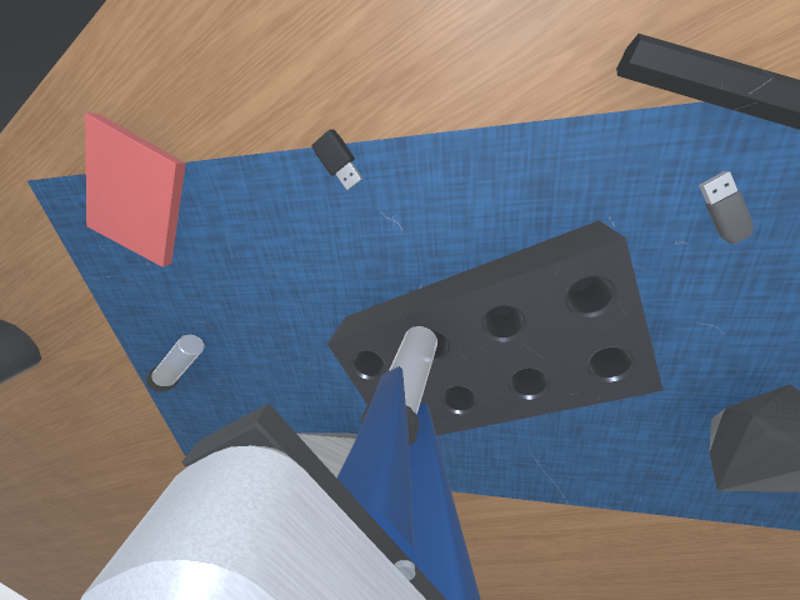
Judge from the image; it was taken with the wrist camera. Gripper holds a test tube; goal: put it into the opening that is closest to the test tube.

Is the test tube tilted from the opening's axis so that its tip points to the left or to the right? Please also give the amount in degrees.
4° right

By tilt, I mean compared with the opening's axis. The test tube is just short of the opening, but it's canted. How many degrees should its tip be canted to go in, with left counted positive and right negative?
+4°

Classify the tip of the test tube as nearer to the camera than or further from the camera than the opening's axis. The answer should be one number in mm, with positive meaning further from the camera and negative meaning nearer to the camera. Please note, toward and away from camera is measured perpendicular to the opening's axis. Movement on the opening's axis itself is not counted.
-7

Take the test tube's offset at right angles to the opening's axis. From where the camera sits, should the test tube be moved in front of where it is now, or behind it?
behind

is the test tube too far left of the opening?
yes

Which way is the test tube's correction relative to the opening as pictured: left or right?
Right
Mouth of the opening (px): [430, 346]
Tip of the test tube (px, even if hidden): [421, 339]
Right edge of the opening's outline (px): [447, 350]
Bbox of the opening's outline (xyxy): [413, 331, 447, 360]
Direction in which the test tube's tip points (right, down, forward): [0.26, -0.48, 0.84]
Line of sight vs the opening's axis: 35°
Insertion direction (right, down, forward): [0.18, -0.44, 0.88]
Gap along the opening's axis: 5 mm
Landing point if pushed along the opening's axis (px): [422, 335]
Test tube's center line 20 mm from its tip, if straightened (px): [416, 358]
